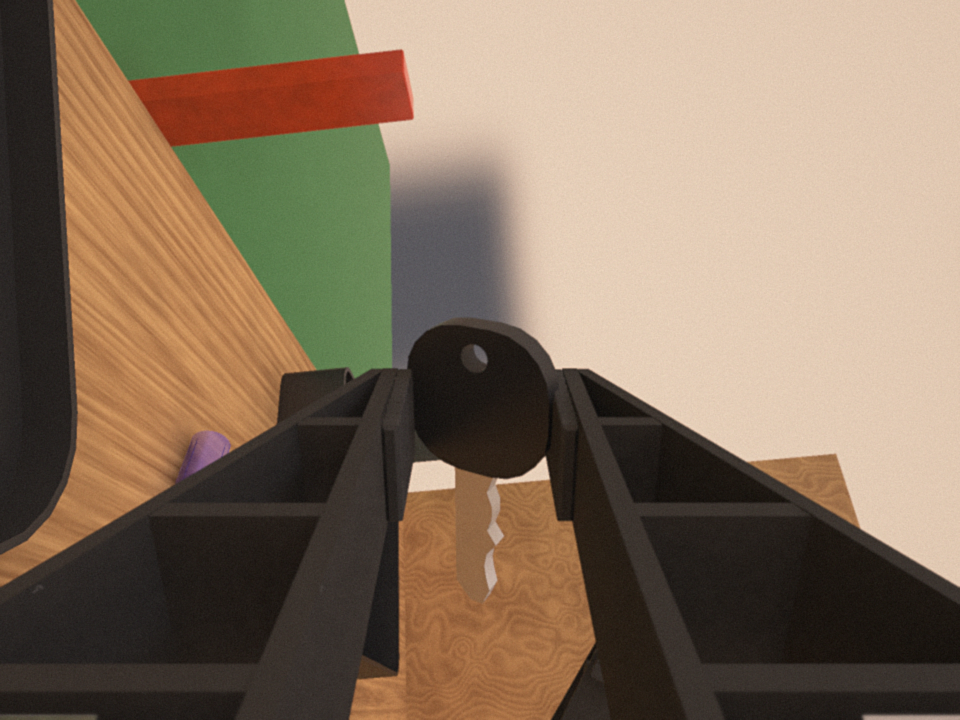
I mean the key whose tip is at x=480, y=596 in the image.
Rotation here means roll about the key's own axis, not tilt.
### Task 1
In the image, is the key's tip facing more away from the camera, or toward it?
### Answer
Away
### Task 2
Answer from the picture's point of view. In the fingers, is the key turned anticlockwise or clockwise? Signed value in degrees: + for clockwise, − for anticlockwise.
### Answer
28
